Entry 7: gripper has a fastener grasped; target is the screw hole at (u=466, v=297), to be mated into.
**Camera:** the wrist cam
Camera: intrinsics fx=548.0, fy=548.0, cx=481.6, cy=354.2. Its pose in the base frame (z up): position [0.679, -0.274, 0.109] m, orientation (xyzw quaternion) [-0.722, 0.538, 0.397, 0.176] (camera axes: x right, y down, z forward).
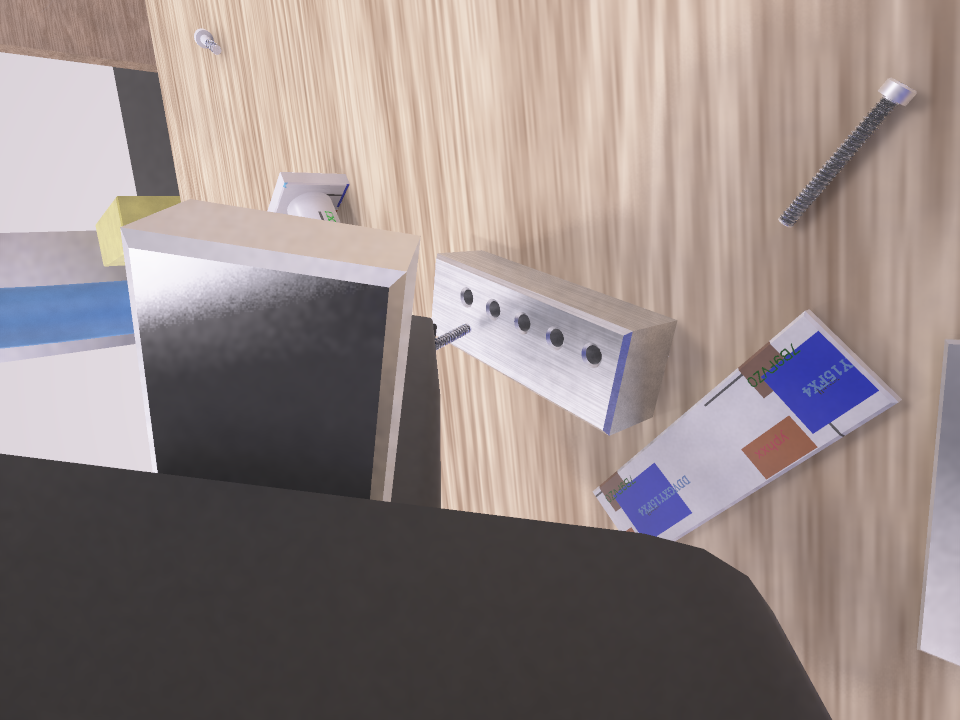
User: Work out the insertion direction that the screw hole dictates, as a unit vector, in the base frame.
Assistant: [0.00, 0.00, -1.00]

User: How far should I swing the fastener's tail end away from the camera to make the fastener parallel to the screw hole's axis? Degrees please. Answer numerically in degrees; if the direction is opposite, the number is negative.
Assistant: -2

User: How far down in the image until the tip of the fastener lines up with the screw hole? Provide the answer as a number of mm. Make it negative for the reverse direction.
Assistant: -8.1

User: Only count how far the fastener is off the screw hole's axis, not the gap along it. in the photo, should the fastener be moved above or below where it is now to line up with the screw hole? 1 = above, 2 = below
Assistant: 1

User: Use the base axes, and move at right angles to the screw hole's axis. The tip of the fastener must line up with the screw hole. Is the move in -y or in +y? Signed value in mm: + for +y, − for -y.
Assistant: 4.6

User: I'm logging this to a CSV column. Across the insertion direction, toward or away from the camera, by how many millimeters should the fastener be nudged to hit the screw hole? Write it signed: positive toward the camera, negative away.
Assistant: -1.5

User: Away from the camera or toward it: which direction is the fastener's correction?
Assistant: Away from the camera.

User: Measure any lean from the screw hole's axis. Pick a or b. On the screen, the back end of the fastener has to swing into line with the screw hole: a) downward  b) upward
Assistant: b

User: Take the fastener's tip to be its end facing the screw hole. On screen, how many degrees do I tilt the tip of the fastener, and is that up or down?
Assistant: 14°, down

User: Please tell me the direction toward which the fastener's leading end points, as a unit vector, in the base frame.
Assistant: [0.23, 0.07, -0.97]
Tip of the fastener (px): (468, 327)
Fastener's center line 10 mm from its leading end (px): (439, 342)
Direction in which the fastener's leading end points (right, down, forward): [0.72, -0.40, 0.56]
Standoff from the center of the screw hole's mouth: 2.3 mm
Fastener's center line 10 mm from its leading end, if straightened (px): (437, 333)
